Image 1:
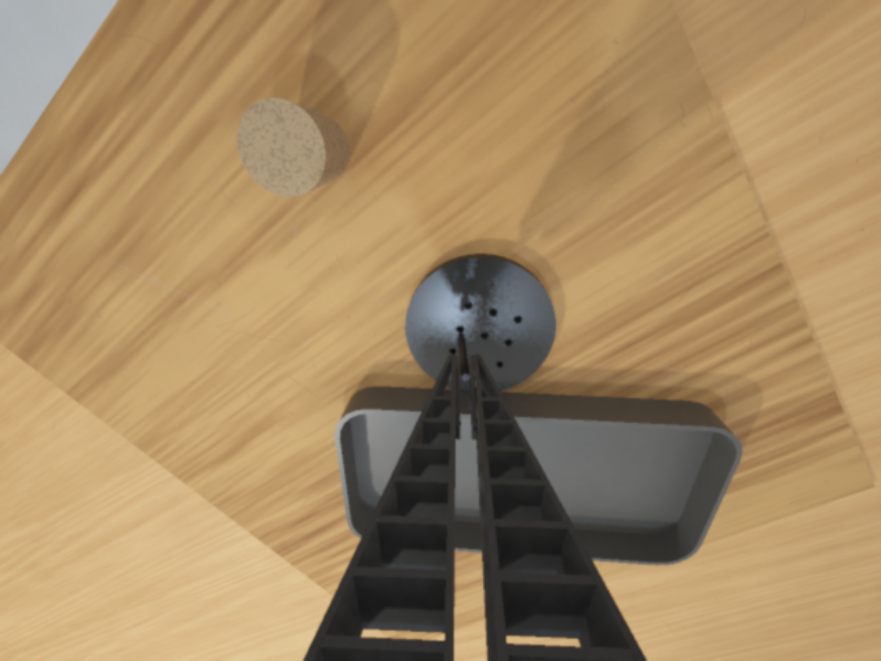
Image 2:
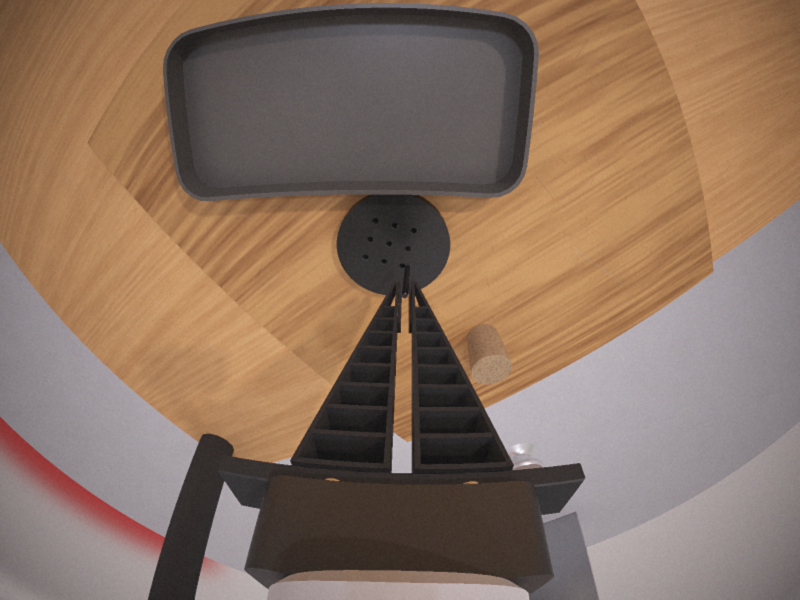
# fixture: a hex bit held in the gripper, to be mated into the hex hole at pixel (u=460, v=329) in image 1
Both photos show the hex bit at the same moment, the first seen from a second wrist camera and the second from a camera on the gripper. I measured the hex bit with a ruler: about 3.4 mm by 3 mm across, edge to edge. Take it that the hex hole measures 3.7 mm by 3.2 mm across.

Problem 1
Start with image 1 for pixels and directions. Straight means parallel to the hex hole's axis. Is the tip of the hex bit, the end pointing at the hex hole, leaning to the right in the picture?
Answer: No
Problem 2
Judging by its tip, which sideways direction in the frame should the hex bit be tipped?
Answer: Right
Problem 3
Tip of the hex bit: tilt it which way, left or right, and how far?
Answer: 4° to the right
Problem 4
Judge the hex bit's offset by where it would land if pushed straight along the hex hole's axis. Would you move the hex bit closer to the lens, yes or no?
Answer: No
